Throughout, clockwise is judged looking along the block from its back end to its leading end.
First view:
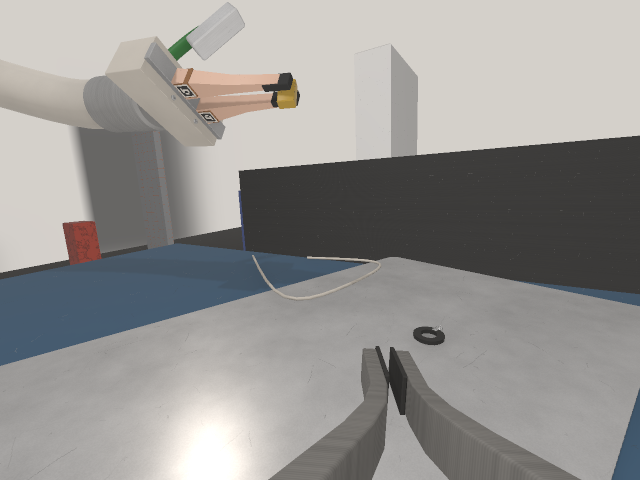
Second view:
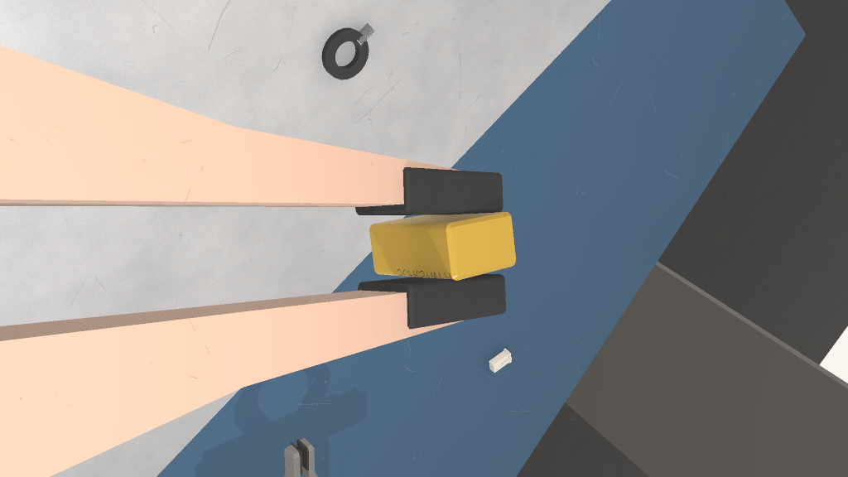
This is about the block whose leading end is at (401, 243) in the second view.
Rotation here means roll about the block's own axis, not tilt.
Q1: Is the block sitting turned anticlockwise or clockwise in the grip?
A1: anticlockwise
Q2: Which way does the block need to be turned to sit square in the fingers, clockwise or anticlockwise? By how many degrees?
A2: 7 degrees clockwise
